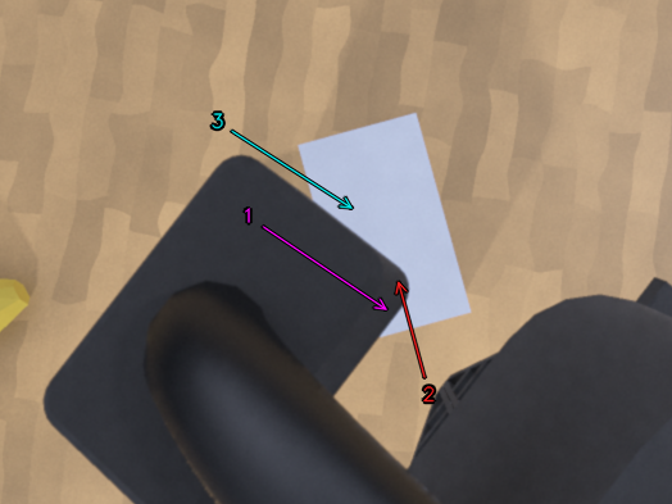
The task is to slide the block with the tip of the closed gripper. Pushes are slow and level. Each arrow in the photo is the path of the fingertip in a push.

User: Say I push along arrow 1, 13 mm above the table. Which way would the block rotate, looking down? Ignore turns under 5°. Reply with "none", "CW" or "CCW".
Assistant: CCW

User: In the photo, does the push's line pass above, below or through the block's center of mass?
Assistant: Below it

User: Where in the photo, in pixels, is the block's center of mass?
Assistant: [383, 228]

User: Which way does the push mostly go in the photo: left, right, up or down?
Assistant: right

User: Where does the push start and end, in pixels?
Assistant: From [263, 226] to [385, 309]
